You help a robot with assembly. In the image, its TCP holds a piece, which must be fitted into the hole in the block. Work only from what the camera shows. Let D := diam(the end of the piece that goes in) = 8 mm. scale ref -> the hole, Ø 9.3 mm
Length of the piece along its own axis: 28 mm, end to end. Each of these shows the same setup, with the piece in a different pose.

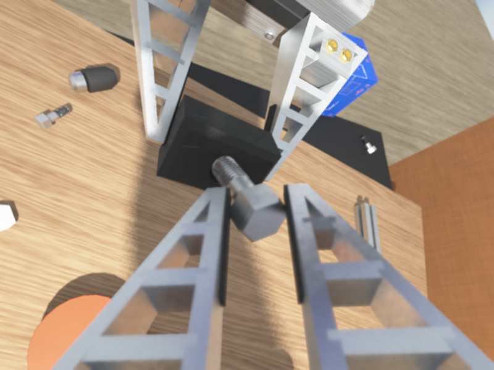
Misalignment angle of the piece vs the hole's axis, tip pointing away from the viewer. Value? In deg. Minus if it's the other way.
+2
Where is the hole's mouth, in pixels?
(223, 175)
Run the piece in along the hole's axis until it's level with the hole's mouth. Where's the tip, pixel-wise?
(222, 162)
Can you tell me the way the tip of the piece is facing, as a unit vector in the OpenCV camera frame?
[-0.44, -0.54, 0.71]
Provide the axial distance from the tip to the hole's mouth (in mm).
2.3

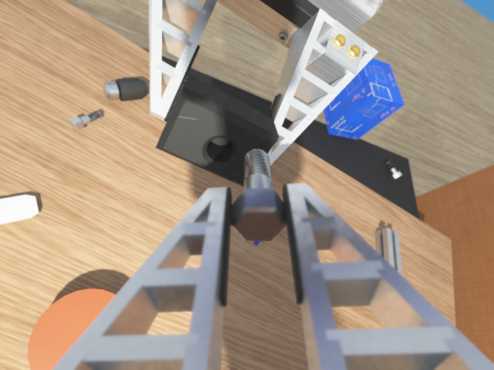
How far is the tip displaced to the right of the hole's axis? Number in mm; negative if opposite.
+11.6
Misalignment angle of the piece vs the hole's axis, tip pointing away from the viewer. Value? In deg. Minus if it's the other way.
-7
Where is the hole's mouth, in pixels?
(220, 152)
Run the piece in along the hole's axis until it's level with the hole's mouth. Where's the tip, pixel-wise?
(254, 147)
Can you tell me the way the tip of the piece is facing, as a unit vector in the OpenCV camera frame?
[0.00, -0.67, 0.74]
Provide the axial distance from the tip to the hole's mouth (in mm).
7.5

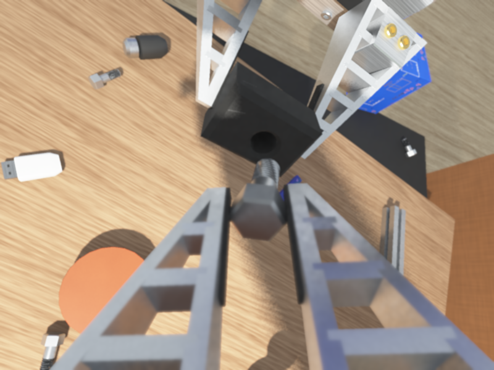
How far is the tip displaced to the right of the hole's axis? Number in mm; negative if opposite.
+0.7
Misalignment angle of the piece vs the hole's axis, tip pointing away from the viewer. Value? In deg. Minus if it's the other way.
+13
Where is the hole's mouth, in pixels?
(263, 145)
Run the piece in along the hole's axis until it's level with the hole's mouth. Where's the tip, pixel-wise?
(265, 148)
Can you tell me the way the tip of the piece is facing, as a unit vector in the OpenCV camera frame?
[0.16, -0.51, 0.85]
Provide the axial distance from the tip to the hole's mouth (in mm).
11.1

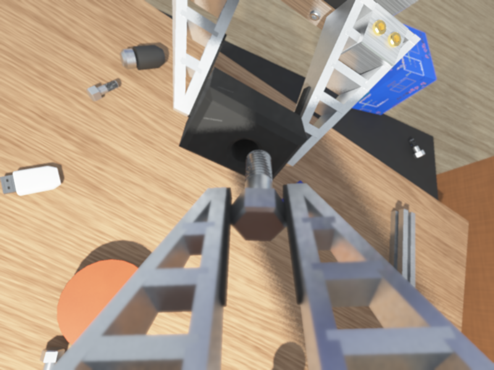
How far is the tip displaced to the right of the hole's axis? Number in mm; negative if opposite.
+4.3
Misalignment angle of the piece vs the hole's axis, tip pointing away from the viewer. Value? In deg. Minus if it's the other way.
+1
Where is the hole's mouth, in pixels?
(244, 153)
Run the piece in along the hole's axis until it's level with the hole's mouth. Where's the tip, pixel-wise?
(258, 152)
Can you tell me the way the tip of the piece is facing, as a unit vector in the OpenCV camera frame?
[0.03, -0.66, 0.75]
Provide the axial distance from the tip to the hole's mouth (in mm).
3.7

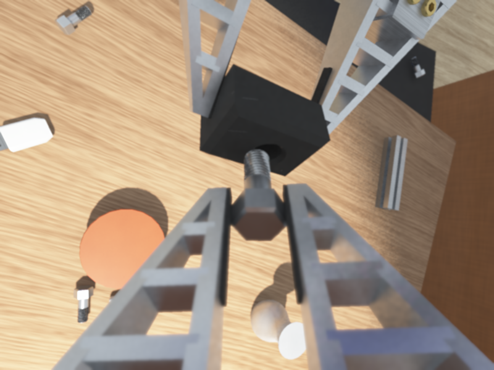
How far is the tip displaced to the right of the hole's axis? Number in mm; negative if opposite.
-3.6
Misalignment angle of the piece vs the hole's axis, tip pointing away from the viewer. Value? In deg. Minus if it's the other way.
+18
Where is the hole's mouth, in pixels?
(267, 155)
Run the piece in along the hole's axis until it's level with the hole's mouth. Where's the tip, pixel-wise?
(256, 153)
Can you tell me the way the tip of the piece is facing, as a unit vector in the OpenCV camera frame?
[0.00, -0.67, 0.74]
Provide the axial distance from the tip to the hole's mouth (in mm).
2.2

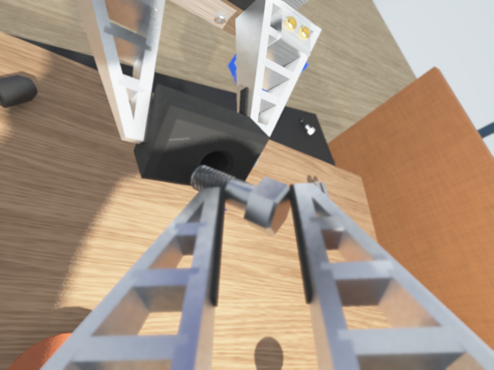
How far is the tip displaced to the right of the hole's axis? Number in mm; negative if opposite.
-5.9
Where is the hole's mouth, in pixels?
(215, 166)
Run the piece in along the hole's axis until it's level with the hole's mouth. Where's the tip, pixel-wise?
(196, 172)
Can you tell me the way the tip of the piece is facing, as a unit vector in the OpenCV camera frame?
[-0.84, -0.33, 0.43]
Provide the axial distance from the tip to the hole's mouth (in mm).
2.6

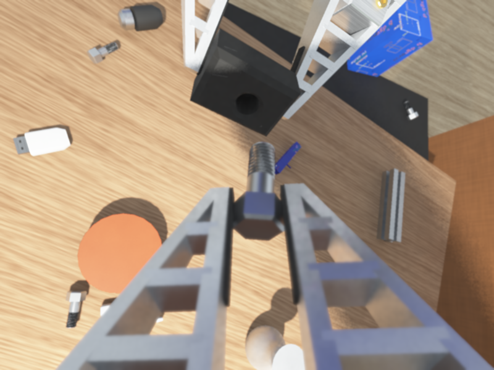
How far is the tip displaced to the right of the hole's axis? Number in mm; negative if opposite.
+4.6
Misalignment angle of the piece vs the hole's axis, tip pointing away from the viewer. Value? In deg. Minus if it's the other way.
-4
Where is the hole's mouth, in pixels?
(247, 106)
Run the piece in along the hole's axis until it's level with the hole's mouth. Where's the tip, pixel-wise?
(259, 99)
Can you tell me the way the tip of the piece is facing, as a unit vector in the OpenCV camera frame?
[0.08, -0.79, 0.60]
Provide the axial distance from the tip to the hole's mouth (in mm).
28.0

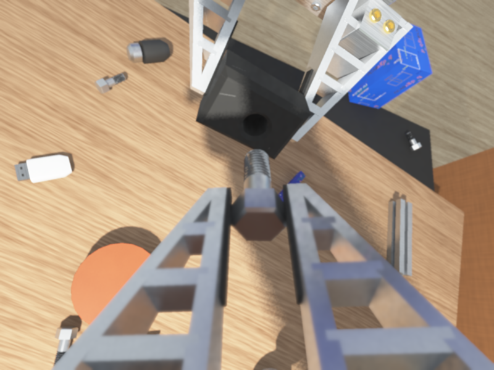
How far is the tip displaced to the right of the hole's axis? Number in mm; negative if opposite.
0.0
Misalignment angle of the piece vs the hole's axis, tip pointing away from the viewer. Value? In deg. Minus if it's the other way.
0
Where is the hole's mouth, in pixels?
(255, 127)
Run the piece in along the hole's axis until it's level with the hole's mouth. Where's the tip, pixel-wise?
(255, 127)
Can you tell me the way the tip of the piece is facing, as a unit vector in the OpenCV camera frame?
[0.00, -0.67, 0.74]
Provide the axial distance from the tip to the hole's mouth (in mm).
19.1
